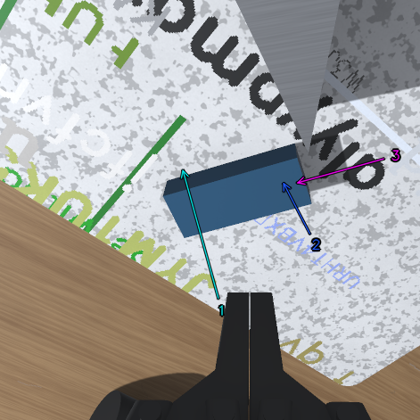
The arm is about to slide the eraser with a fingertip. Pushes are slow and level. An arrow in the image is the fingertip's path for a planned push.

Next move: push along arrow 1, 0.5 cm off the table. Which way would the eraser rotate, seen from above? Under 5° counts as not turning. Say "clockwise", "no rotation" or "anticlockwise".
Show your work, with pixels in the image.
The push goes from (218, 298) to (182, 170).
In the image, it goes mostly up.
The center of mass is at (237, 192).
The push's line passes left of the center of mass.
Pushing up, left of the center of mass, turns it clockwise.
Answer: clockwise
